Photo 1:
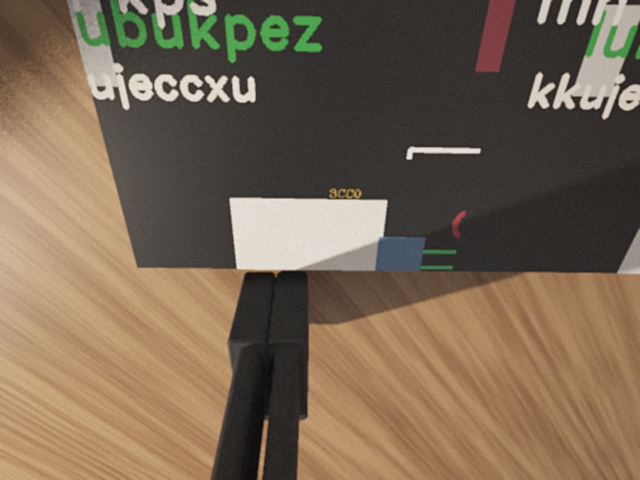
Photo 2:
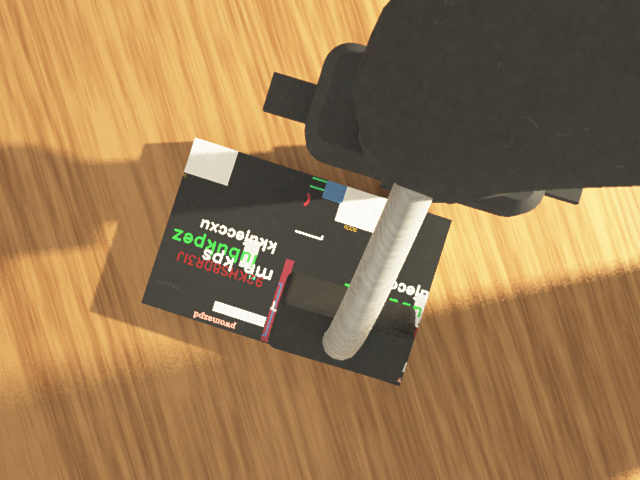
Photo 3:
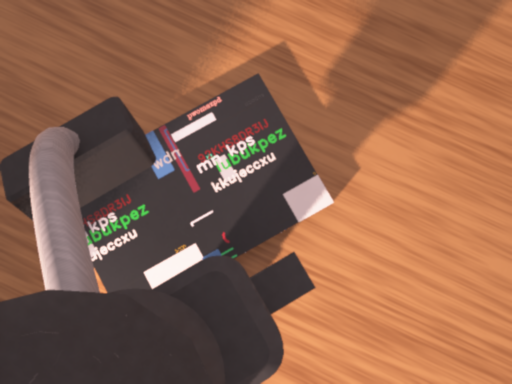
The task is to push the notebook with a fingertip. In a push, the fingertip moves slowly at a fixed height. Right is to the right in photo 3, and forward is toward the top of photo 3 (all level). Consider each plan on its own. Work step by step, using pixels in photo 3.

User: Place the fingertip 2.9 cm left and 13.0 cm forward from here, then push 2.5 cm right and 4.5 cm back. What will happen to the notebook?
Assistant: Center of mass: [193, 195]
Path: [144, 98] to [185, 173]
Looking along the push, its line passes 0.2 cm left of the center of mass.
That leaves almost no lever to turn it.
Answer: It slides along with almost no turn.

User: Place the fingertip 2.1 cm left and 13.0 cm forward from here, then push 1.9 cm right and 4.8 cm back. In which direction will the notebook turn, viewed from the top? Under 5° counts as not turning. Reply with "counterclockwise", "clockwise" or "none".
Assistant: Center of mass: [193, 195]
Path: [157, 97] to [188, 178]
Looking along the push, its line passes 0.1 cm left of the center of mass.
That leaves almost no lever to turn it.
Answer: none

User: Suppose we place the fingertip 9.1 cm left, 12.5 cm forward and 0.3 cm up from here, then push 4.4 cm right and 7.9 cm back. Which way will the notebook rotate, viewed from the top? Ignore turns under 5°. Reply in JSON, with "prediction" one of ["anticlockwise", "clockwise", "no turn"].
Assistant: Center of mass: [193, 195]
Path: [38, 105] to [109, 240]
Looking along the push, its line passes 5.4 cm right of the center of mass.
Pushing on the right turns it counterclockwise.
Answer: {"prediction": "anticlockwise"}

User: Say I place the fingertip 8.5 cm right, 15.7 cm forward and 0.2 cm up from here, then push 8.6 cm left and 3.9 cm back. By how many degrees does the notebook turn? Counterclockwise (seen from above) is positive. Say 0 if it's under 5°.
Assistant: Center of mass: [193, 195]
Path: [336, 52] to [190, 117]
Looking along the push, its line passes 4.3 cm right of the center of mass.
Pushing on the right turns it counterclockwise.
Answer: 19

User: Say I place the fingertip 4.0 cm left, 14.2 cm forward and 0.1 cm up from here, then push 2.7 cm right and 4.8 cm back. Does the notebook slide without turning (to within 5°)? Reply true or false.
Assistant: Center of mass: [193, 195]
Path: [126, 77] to [170, 158]
Looking along the push, its line passes 0.1 cm right of the center of mass.
That leaves almost no lever to turn it.
Answer: true
